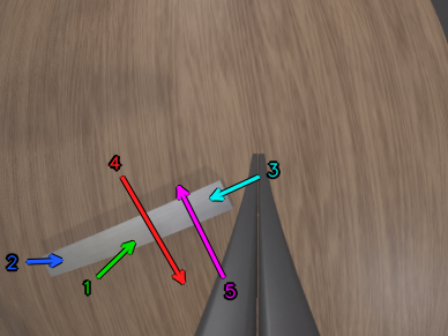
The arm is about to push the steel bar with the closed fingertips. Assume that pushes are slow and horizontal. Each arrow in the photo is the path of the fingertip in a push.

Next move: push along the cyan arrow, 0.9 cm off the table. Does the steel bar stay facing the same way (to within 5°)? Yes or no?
Yes
